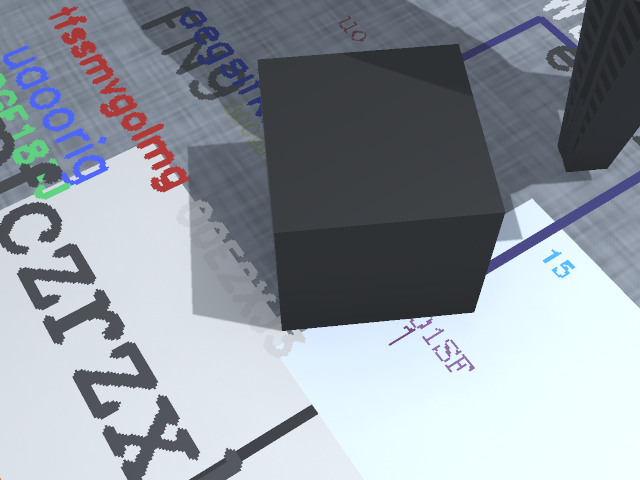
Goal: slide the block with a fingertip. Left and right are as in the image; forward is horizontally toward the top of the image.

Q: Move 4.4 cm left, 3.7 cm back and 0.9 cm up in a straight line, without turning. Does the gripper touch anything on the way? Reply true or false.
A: true
